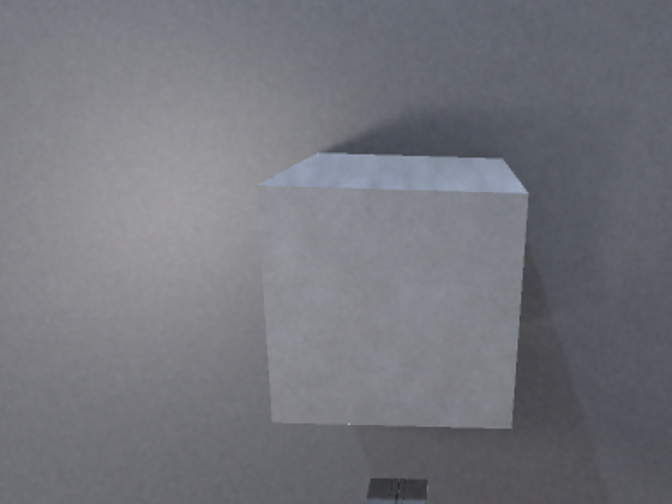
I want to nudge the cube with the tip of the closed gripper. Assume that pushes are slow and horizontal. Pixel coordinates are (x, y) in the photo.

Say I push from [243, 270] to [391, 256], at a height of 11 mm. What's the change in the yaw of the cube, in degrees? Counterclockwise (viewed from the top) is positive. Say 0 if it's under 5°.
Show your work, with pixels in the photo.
In the photo, it goes mostly right.
The center of mass is at [402, 273]. Projected to the push's height, it's at [406, 255].
The push's line passes through the center of mass.
Pushing right, through the center of mass, slides it with almost no turn.
Answer: 0
